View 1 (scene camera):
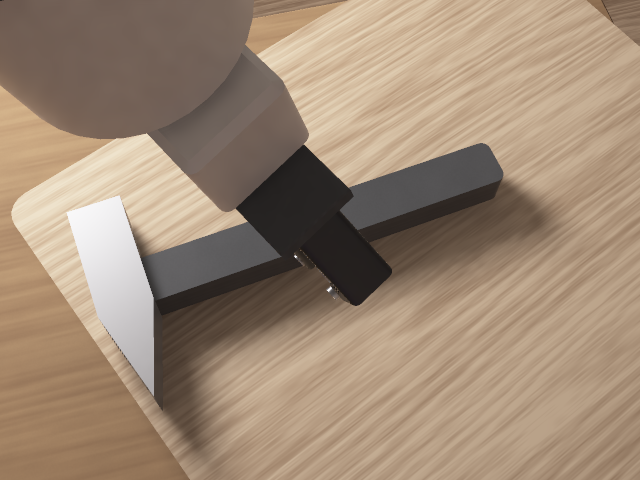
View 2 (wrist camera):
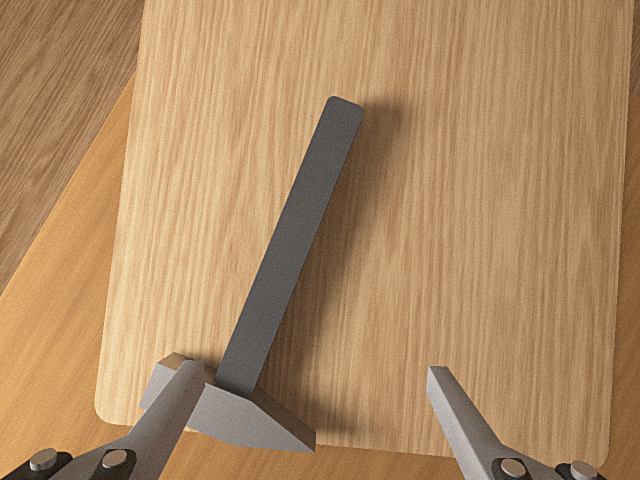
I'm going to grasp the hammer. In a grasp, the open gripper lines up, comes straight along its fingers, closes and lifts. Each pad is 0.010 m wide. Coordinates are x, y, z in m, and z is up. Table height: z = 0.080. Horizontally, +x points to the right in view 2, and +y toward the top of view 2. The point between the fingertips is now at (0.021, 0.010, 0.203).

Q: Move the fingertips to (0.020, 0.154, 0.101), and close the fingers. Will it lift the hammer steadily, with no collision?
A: No

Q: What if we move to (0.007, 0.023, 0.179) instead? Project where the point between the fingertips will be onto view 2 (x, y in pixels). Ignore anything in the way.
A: (280, 326)

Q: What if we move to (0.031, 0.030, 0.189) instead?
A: (344, 312)

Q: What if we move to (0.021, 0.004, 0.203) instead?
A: (316, 398)

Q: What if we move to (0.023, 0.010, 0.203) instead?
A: (322, 377)

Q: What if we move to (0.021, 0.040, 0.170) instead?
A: (316, 282)

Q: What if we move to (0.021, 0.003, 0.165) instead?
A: (316, 367)

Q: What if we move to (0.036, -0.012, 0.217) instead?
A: (365, 467)
